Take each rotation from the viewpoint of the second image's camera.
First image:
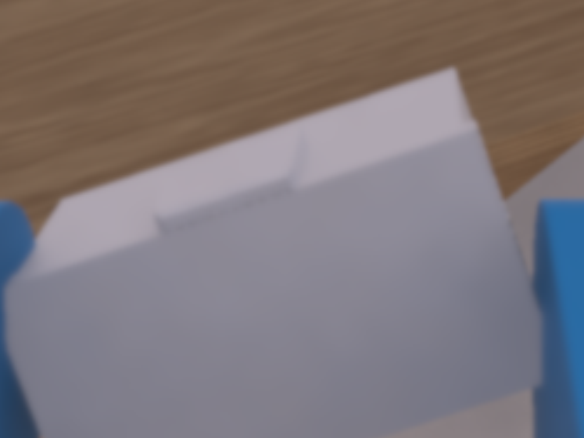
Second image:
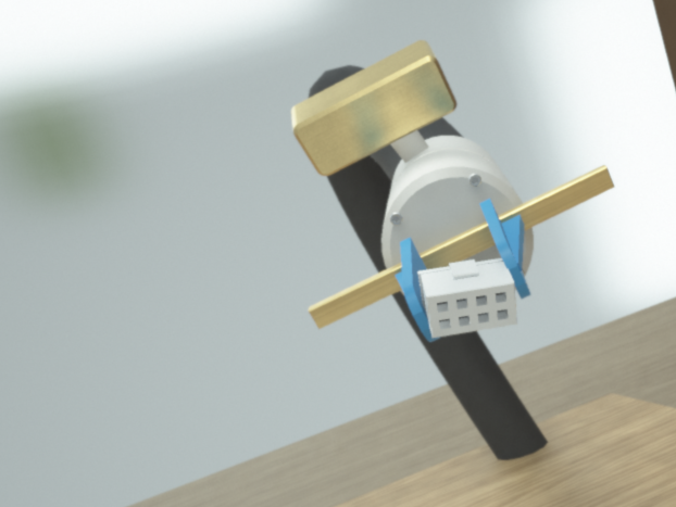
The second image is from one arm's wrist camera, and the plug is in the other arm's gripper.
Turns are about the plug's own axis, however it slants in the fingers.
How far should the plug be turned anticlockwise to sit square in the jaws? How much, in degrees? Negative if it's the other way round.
18.6
